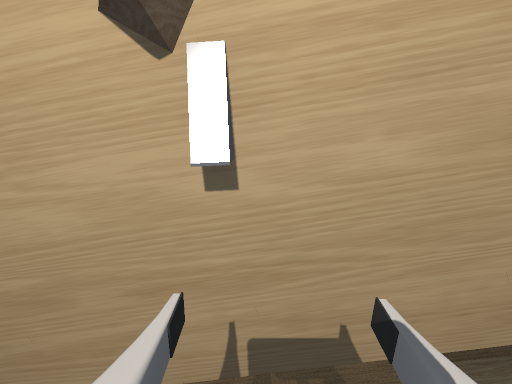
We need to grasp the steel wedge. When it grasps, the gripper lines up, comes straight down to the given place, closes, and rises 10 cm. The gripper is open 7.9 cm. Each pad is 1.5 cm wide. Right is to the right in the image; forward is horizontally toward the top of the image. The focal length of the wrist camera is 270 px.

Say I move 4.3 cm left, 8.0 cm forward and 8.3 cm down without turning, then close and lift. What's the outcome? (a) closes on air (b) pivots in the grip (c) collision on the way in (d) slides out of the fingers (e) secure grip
a

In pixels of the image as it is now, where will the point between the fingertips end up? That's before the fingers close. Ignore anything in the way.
(203, 108)

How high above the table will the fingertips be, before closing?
2.3 cm

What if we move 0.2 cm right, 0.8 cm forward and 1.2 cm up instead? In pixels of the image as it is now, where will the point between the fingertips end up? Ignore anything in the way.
(286, 313)

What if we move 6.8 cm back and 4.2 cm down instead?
(271, 350)
